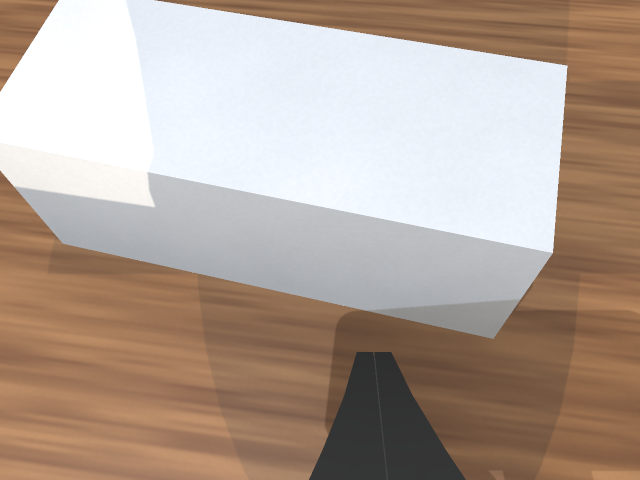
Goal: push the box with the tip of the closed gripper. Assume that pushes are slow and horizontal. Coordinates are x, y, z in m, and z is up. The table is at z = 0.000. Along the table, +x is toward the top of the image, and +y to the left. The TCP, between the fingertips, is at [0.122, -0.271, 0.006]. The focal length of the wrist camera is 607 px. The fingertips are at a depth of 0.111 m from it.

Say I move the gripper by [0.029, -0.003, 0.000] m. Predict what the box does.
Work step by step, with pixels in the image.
The push goes from [372, 374] to [381, 237].
In the image, it goes mostly up.
The center of mass is at [284, 165]. Projected to the push's height, it's at [288, 200].
The push's line passes right of the center of mass.
Pushing up, right of the center of mass, turns it counterclockwise.
Answer: It slides, and turns counterclockwise by about 15° (seen from above).
